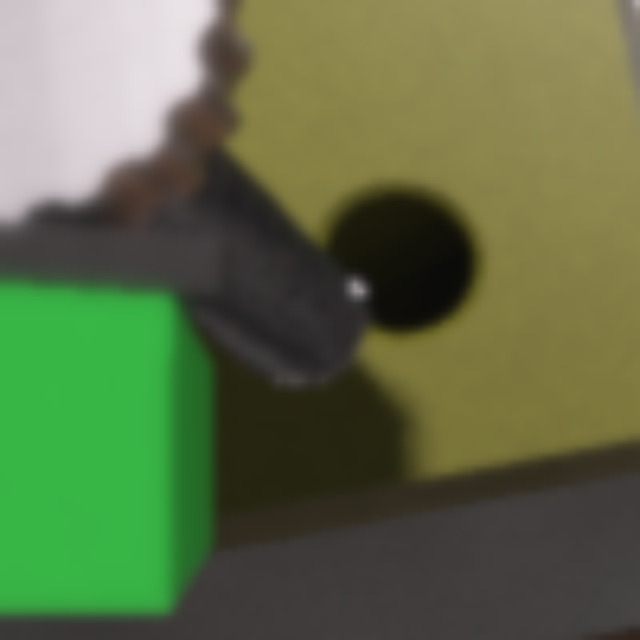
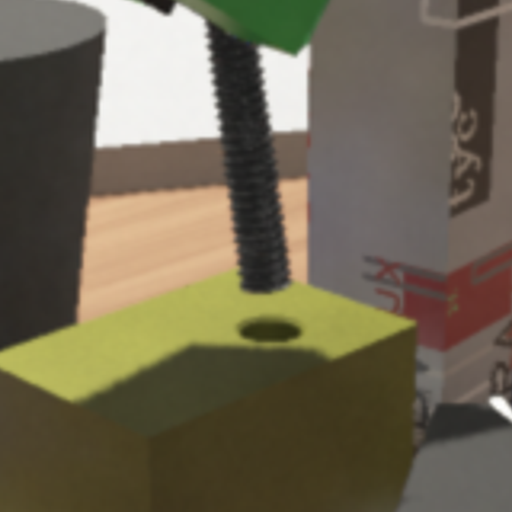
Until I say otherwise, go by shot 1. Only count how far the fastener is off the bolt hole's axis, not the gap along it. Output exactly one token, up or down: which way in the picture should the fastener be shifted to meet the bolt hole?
up

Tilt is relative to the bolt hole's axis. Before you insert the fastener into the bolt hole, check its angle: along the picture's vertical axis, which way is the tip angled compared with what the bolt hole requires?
Down

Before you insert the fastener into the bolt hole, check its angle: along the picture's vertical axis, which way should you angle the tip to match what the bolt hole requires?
Up

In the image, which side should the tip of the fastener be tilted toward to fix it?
Left

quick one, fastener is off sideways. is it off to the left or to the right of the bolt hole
to the left

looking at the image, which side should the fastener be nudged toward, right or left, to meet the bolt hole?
right

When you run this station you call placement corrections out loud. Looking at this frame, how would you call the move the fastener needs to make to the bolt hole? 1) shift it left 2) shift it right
2
